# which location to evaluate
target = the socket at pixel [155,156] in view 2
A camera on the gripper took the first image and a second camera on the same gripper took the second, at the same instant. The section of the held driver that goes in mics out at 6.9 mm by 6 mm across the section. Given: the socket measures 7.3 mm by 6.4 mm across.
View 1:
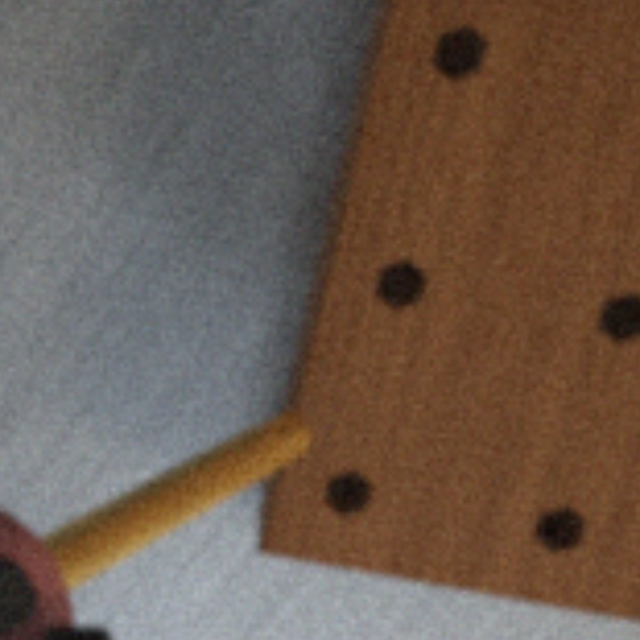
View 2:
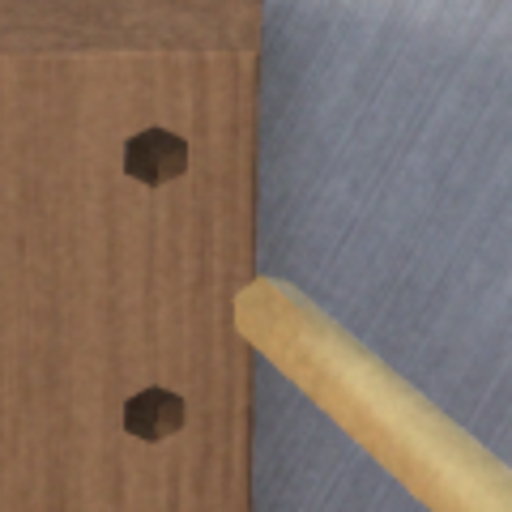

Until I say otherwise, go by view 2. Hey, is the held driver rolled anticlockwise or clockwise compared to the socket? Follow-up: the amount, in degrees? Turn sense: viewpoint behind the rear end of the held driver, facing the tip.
Anticlockwise, 5 degrees
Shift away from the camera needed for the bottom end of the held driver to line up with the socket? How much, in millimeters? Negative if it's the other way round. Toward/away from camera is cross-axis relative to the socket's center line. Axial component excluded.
-9.6
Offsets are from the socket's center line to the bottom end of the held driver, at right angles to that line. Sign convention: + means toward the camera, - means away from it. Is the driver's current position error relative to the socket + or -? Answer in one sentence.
The error is -.
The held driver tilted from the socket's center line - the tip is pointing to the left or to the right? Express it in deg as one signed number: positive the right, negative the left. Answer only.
-23
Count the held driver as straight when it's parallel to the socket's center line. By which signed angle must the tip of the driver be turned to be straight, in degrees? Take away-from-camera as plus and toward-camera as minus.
-6°
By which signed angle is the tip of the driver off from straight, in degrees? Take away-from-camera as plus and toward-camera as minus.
+6°
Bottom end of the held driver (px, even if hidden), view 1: (289, 433)
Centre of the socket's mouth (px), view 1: (348, 493)
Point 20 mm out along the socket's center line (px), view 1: (356, 532)
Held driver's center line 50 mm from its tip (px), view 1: (121, 527)
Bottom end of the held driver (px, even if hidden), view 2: (261, 303)
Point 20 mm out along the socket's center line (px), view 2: (141, 239)
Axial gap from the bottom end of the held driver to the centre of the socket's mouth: 14.0 mm
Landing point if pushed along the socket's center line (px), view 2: (264, 243)
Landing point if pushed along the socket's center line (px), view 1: (286, 411)
